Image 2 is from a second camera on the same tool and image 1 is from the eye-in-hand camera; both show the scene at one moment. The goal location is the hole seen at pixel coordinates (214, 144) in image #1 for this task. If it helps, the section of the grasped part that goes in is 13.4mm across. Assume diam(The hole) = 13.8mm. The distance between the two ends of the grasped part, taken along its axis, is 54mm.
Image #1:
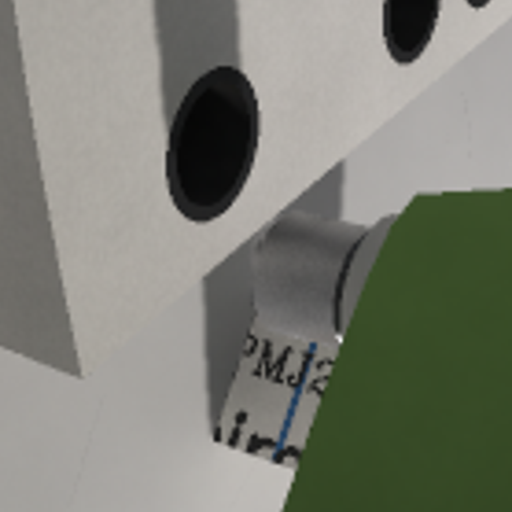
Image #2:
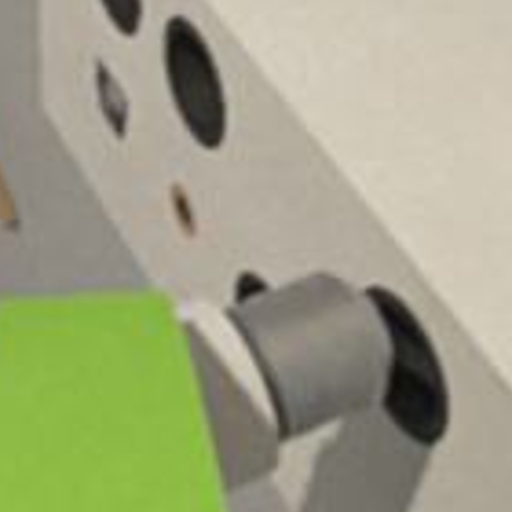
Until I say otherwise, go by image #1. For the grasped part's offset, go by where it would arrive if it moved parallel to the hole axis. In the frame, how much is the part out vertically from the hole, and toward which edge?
11 mm, toward the bottom edge
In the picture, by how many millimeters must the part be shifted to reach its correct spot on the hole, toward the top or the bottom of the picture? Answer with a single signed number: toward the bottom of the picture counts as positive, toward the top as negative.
-11 mm
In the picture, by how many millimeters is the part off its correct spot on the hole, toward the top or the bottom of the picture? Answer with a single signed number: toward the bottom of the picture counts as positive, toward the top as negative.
+11 mm
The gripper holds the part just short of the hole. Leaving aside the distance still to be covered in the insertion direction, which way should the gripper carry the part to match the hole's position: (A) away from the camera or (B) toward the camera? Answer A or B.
B
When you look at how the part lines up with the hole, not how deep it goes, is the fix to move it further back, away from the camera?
No
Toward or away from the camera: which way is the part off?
Away from the camera
